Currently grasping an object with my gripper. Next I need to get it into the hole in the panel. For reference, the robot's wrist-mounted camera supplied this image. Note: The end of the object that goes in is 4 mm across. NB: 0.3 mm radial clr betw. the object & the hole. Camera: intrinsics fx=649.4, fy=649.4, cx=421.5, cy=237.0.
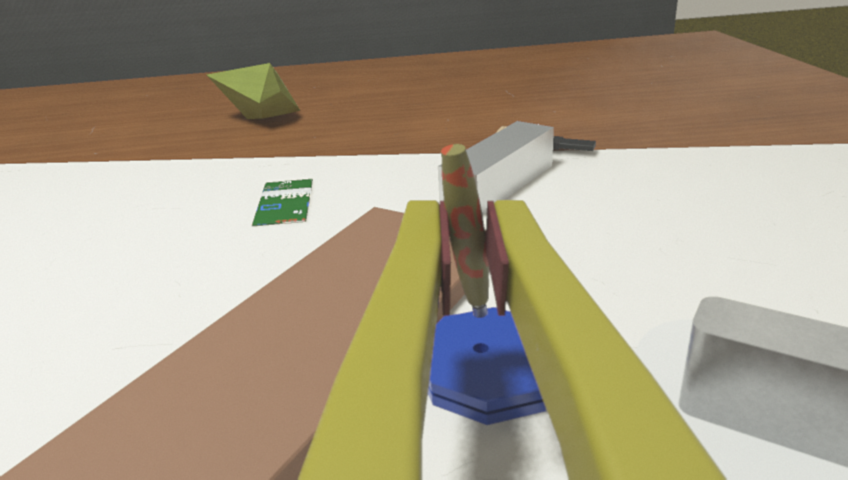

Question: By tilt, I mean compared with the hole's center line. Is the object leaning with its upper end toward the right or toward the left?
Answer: Its upper end is leaning toward the left.
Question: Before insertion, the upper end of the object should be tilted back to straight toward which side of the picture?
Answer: Right
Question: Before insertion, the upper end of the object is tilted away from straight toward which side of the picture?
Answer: Left
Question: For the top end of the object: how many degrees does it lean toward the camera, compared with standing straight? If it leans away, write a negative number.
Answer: +5°
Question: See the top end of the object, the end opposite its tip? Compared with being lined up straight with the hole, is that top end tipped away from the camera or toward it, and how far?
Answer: Toward the camera, 5 degrees.
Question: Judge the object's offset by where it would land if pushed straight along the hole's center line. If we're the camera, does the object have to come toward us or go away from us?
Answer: away from us
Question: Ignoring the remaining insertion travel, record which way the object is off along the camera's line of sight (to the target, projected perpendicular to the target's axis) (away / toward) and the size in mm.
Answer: Toward, 5.6 mm
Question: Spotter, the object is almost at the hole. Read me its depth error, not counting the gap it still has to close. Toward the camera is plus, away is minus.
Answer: +5.6 mm
